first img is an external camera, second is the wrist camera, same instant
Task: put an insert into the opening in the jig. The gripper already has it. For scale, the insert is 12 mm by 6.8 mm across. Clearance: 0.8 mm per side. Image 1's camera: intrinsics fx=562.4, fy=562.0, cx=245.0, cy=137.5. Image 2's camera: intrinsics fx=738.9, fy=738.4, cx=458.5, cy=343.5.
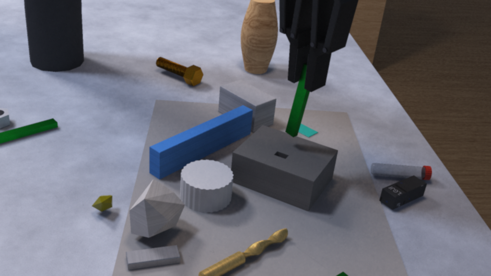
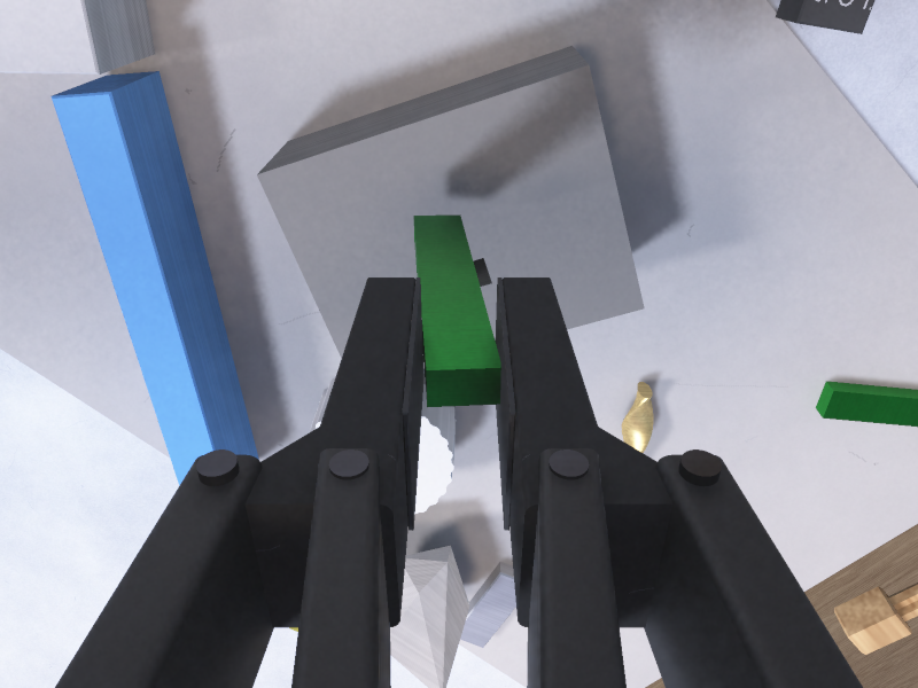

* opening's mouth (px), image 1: (281, 155)
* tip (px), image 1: (291, 133)
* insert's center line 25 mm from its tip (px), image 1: (296, 114)
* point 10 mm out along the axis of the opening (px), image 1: (282, 147)
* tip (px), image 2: (437, 227)
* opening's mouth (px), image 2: (465, 277)
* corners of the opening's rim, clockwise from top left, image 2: (438, 271), (483, 257), (492, 283), (447, 296)
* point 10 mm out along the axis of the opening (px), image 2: (464, 291)
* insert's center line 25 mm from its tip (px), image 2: (443, 261)
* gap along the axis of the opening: 1.6 cm
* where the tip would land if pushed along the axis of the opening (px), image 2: (439, 208)
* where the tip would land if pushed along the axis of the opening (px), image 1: (289, 146)
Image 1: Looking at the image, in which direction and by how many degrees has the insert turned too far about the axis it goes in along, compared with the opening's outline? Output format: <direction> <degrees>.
clockwise 18.0
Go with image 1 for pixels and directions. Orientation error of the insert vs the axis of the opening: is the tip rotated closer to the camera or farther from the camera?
farther
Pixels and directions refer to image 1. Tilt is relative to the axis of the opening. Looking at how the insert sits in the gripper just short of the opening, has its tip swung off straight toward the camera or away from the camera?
Its tip has swung 1.8° away from the camera.
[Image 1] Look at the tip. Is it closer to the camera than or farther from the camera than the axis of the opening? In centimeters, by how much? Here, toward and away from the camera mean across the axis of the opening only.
2.1 cm farther
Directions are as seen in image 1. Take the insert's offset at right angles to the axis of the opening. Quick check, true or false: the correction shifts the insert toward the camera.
True
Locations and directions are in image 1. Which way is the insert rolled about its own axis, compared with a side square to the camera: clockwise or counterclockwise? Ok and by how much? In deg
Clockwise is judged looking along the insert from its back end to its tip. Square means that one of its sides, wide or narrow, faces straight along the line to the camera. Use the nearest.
Hard to tell from this view: probably between 41.0 degrees clockwise and 2.0 degrees clockwise. A closer look or another angle would help.
